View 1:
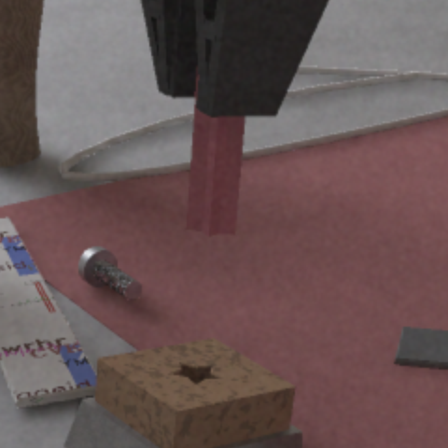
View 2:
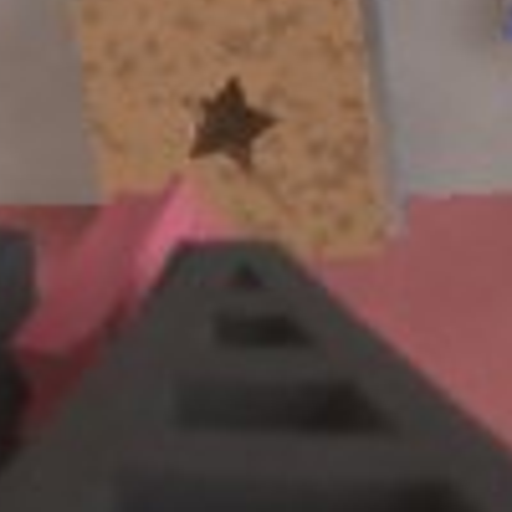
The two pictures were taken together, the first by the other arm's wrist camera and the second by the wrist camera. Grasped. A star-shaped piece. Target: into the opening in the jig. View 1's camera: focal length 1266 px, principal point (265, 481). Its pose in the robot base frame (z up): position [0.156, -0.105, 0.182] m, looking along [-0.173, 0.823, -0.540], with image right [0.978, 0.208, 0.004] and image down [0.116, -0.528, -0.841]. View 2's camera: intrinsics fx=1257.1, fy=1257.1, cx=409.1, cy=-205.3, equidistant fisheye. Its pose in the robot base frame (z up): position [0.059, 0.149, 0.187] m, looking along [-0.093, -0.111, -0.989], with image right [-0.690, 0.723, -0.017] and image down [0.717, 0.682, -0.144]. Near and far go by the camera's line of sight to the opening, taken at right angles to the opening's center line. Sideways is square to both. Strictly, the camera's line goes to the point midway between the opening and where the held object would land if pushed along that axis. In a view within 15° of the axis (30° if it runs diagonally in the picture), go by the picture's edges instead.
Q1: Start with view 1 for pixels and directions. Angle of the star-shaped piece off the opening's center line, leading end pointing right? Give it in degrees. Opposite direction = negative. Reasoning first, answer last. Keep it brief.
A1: Leading end at (211, 229)
20 mm back along its center line: (218, 137)
If it were straight, that would be at (221, 137)
The difference has a component of 2.4 px left
At about 4.76 px/mm, that's 2.4 / 4.76 = 0.5 mm
Its back end leans asin(0.5 / 20) = 1° that way, so its leading end points right
Answer: 1
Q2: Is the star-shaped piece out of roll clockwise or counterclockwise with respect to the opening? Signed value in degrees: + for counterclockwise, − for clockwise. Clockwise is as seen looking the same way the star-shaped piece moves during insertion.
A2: -7
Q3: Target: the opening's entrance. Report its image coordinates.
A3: (196, 372)
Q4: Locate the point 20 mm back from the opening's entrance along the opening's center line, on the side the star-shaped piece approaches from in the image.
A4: (204, 290)
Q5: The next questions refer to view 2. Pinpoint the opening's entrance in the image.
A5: (224, 126)
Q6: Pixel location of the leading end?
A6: (170, 227)
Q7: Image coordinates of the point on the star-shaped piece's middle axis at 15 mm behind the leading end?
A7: (138, 288)
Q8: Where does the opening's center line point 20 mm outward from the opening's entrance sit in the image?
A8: (195, 179)
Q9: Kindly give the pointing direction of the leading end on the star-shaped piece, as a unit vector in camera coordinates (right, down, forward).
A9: [-0.02, 0.02, 1.00]
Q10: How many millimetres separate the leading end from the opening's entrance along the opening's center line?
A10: 33.8 mm
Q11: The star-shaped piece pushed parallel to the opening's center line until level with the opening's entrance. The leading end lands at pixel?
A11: (225, 127)
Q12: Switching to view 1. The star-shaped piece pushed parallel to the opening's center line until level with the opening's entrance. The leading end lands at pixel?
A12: (196, 372)
